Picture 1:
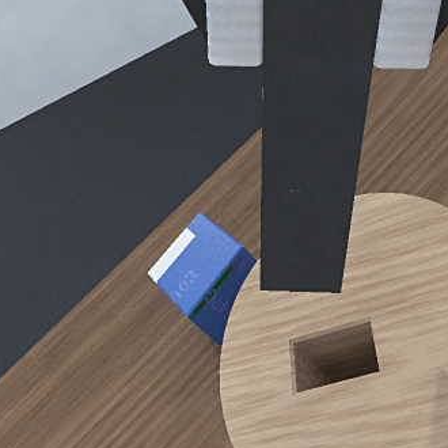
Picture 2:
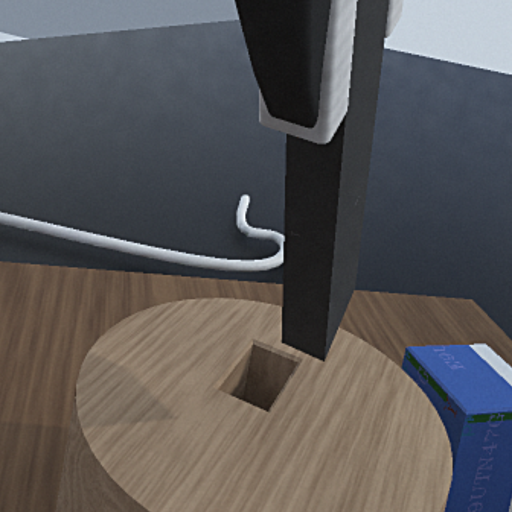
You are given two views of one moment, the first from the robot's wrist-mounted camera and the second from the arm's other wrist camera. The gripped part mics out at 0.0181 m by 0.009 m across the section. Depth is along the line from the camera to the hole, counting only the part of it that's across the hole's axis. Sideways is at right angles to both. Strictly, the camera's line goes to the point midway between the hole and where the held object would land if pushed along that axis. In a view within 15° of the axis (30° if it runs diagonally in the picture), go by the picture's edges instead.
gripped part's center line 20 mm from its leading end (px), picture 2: (324, 250)
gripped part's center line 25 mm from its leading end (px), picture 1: (304, 201)
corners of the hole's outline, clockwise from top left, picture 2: (253, 341), (299, 359), (268, 409), (217, 386)

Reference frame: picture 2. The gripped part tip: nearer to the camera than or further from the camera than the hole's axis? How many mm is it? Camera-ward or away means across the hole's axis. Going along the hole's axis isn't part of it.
nearer, 3.5 mm

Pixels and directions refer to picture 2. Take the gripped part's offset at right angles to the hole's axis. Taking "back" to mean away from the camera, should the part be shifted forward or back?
back

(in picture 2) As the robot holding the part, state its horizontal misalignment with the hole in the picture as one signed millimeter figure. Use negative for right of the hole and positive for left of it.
-9.7 mm

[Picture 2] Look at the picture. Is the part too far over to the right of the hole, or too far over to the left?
right
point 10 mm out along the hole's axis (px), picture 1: (313, 335)

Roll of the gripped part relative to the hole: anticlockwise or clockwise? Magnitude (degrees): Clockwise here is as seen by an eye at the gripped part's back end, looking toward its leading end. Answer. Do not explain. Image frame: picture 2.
clockwise, 1.9°
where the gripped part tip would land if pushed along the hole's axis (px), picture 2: (303, 394)

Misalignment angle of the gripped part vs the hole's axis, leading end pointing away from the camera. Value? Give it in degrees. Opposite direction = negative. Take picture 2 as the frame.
29.0

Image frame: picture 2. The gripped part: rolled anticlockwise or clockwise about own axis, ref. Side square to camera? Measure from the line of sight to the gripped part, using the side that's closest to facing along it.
clockwise
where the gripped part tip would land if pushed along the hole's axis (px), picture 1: (332, 310)
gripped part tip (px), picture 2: (319, 314)
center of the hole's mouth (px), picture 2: (260, 372)
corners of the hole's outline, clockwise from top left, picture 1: (291, 342), (369, 319), (378, 369), (295, 391)

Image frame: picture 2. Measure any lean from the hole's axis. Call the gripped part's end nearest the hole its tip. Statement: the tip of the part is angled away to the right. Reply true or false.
true

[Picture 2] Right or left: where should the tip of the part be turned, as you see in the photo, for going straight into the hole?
left
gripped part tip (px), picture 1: (299, 273)
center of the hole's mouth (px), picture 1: (332, 355)
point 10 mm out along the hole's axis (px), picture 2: (268, 329)

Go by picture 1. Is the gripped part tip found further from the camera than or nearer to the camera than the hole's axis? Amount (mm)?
further, 7.7 mm

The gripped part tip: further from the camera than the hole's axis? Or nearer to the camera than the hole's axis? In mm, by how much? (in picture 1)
further, 7.7 mm
